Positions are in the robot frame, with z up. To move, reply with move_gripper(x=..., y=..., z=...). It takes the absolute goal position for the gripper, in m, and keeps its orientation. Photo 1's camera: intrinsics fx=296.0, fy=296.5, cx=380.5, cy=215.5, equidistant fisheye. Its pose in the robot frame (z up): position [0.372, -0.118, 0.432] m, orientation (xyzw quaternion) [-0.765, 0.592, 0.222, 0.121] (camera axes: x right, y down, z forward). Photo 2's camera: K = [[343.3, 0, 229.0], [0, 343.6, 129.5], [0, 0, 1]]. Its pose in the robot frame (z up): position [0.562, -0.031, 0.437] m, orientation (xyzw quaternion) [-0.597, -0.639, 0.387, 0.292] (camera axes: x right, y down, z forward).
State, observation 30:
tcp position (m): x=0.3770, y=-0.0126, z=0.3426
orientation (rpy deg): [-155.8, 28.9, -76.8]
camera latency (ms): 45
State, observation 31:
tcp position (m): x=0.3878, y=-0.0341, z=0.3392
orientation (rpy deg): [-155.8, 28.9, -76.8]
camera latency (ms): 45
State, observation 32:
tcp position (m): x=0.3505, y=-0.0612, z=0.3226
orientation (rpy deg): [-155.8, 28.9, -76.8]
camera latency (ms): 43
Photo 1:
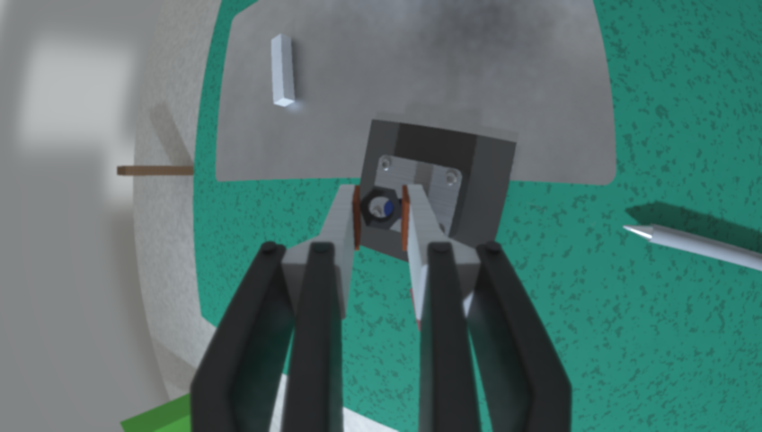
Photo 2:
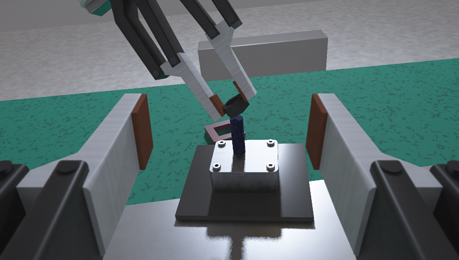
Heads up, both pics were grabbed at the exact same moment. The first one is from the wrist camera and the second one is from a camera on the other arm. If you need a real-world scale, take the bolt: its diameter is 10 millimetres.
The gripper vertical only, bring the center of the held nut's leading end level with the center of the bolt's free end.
move_gripper(x=0.3505, y=-0.0612, z=0.3157)
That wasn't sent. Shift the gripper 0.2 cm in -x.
move_gripper(x=0.3485, y=-0.0612, z=0.3226)
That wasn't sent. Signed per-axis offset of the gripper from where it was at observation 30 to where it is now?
x=-0.0265, y=-0.0486, z=-0.0200
